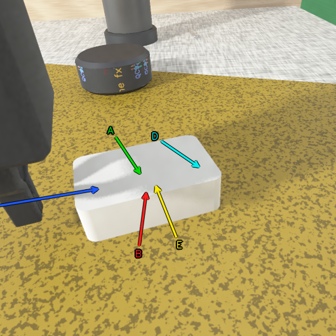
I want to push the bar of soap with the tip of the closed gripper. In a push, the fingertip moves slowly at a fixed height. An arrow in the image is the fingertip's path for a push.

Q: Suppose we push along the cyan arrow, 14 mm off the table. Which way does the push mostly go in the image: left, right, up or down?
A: right

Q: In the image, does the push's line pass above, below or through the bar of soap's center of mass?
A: Above it

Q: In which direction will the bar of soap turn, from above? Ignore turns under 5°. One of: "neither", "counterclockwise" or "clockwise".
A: clockwise
